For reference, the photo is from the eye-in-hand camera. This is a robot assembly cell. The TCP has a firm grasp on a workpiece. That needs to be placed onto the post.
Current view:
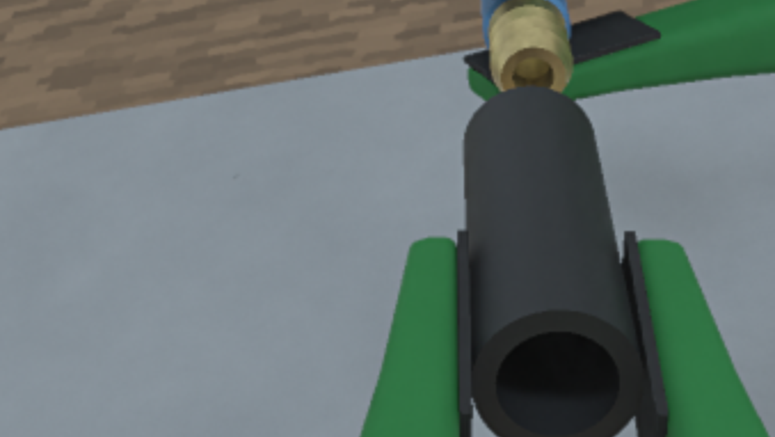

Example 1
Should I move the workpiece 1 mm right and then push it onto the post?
Yes. It's already straight, so go ahead.

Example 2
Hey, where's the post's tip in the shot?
(533, 77)

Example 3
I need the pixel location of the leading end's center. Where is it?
(529, 145)

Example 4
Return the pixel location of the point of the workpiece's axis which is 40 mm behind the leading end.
(554, 354)

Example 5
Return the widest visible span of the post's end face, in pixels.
65 px

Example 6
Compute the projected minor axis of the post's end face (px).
59 px

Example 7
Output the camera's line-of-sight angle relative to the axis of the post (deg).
25 degrees

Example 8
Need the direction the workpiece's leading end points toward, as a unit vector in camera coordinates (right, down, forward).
[0.01, -0.36, 0.93]

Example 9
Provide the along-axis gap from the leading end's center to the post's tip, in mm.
18 mm

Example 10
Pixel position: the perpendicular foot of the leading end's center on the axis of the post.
(542, 145)

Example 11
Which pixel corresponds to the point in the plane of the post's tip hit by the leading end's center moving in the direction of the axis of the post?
(521, 77)
